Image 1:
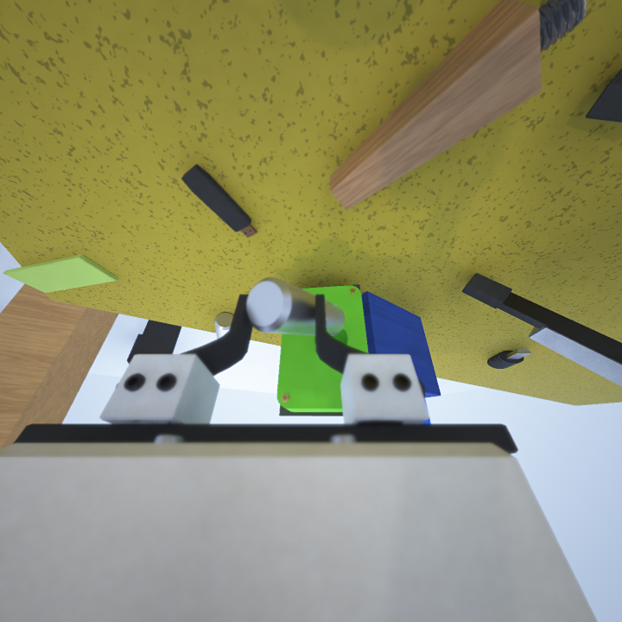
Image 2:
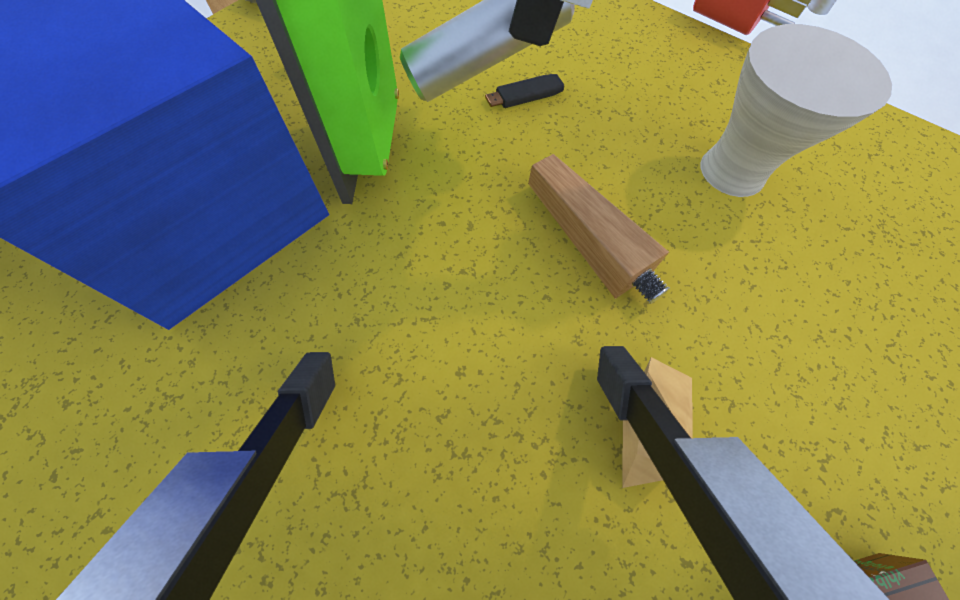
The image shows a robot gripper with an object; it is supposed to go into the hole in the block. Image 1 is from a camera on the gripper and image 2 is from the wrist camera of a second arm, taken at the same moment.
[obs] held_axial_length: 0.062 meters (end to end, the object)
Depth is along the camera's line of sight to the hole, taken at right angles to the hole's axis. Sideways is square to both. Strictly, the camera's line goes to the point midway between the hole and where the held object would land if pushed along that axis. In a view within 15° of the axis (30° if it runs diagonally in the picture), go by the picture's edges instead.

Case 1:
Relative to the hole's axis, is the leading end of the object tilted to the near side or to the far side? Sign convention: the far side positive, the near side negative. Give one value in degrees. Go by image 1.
+20
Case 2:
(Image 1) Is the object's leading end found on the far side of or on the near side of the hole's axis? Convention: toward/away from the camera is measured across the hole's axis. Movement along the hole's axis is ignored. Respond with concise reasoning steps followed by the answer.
Image 1: leading end at (330, 319), hole at (331, 338)
Image 2: leading end at (410, 78), hole at (372, 61)
Let g be the gap along the axis, d the offset away from image 1's camera, and s the offset to the right in image 1
s ≈ 0.7 mm
In image 1 it looks 10.6 mm out along the axis: 0.4 g + 0.92 d - 0.01 s = 10.6
In image 2 it looks 13.3 mm out along the axis: 0.98 g + 0.14 d - 0.17 s = 13.3
Solving: g = 12.8 mm, d = 5.9 mm
So: far side
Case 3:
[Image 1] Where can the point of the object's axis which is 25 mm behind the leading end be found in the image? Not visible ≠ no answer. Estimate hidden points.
(311, 315)
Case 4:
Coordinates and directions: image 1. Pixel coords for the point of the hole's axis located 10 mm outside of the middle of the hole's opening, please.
(330, 331)
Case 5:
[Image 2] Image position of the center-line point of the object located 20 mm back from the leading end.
(458, 51)
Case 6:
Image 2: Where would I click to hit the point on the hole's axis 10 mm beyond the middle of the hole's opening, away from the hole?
(400, 62)
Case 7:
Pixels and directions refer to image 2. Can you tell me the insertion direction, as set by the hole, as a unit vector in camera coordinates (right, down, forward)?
[-1.00, -0.04, -0.02]
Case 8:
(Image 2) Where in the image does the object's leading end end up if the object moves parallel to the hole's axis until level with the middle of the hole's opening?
(375, 77)
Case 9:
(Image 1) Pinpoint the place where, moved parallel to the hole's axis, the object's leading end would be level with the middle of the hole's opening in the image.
(331, 329)
